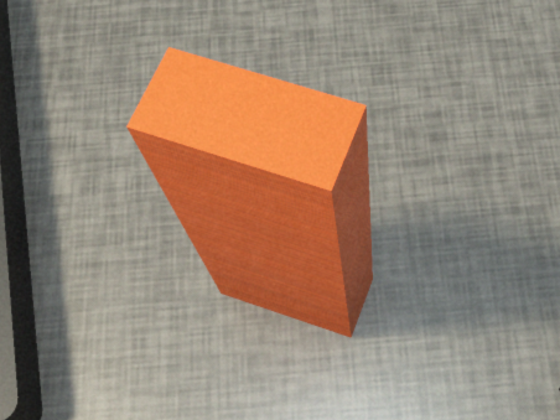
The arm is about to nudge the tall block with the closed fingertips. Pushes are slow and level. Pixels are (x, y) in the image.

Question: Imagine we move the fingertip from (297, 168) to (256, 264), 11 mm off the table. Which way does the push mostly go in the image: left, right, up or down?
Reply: down

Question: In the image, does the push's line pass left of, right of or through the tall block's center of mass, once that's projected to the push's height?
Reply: Left of it

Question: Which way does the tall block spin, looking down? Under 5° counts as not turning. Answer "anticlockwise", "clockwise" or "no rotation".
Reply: anticlockwise
